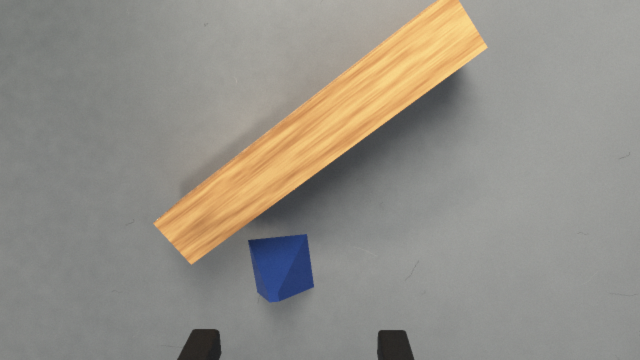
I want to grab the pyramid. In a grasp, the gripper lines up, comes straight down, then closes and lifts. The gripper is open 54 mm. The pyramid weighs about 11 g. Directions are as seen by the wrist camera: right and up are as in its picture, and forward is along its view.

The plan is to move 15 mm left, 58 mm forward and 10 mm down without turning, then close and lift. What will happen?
The fingers miss it, and close on air.

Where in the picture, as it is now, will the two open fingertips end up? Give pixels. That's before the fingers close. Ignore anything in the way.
(220, 313) and (329, 313)

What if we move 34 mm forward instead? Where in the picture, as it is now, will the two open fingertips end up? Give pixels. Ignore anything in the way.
(241, 308) and (365, 308)

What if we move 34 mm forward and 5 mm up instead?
(241, 296) and (365, 297)
